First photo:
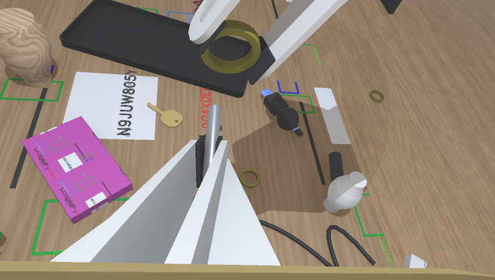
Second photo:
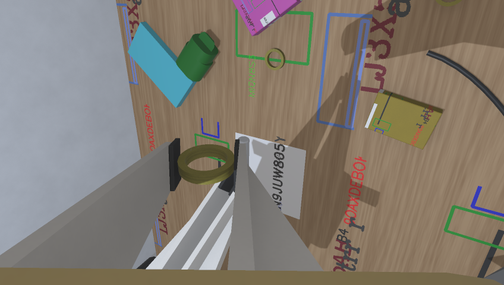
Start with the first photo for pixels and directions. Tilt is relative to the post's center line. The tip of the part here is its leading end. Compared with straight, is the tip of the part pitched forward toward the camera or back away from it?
The tip is pitched forward toward the camera.

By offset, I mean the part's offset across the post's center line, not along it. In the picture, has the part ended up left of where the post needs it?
No

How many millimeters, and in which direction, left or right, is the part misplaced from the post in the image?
5.4 mm, right

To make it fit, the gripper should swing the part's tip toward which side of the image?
Left

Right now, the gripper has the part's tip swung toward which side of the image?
Right

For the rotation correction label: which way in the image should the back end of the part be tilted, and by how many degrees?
Right, 4°

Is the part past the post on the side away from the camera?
No

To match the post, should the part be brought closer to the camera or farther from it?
Farther

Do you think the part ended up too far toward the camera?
Yes
